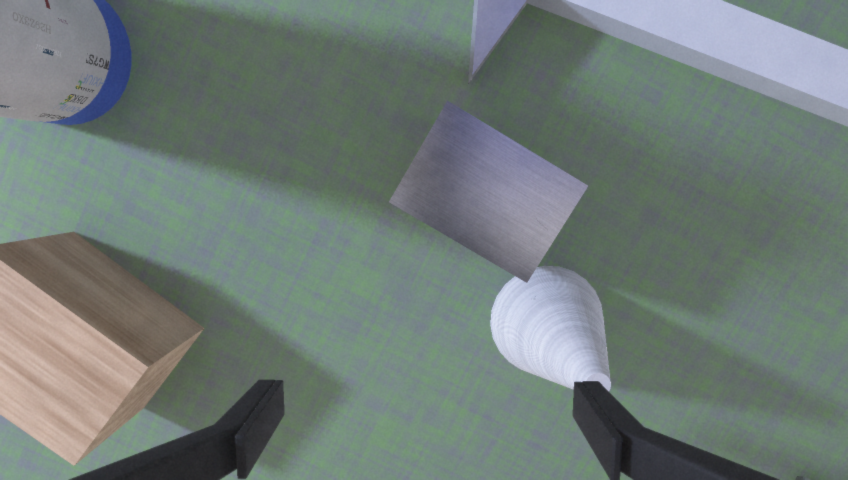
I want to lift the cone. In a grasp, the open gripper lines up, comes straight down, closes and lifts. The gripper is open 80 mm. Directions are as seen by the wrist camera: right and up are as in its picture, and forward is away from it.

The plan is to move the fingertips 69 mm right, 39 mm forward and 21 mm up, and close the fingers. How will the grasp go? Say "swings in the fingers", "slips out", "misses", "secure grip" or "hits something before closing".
misses
